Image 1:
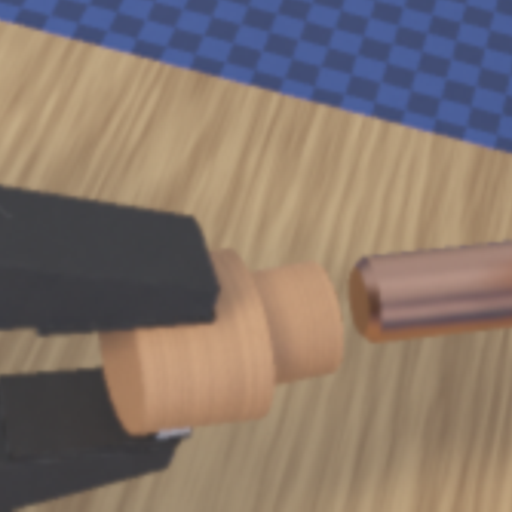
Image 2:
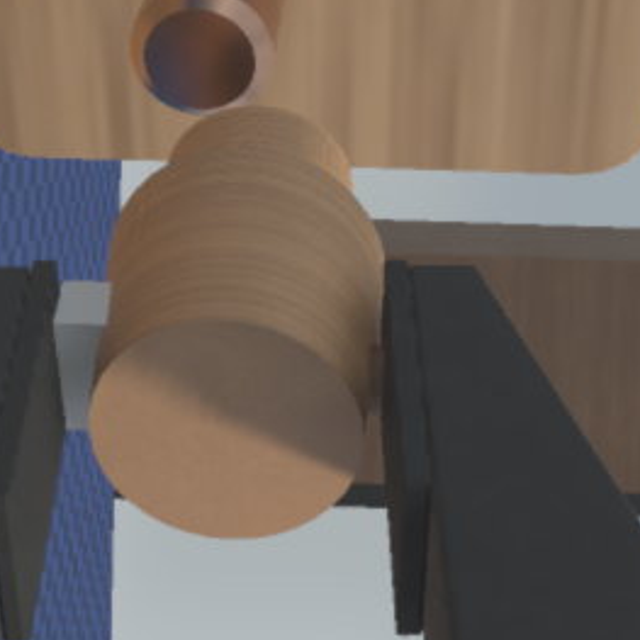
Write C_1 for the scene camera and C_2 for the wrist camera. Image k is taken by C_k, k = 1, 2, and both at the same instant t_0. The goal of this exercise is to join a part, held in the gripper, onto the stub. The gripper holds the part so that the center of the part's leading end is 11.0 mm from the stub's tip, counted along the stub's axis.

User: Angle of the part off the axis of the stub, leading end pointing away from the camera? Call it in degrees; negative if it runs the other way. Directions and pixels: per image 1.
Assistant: 4

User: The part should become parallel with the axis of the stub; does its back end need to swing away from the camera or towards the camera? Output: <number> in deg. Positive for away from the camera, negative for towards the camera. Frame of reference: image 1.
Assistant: 4

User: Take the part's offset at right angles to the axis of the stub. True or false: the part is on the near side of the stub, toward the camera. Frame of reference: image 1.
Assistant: True

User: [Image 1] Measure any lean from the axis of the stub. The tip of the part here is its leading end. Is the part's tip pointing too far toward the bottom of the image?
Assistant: No

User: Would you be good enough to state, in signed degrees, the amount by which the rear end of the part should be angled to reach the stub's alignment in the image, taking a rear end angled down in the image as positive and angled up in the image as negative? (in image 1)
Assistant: -4°
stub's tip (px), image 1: (358, 301)
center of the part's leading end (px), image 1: (321, 317)
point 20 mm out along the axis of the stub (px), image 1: (257, 312)
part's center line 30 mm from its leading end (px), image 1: (167, 346)
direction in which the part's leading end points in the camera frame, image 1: [0.93, -0.08, 0.35]
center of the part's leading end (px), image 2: (259, 181)
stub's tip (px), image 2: (199, 60)
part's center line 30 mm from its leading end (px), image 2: (235, 369)
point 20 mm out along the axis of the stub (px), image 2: (175, 149)
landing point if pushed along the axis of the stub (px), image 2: (268, 132)
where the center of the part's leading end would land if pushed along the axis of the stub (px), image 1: (378, 310)
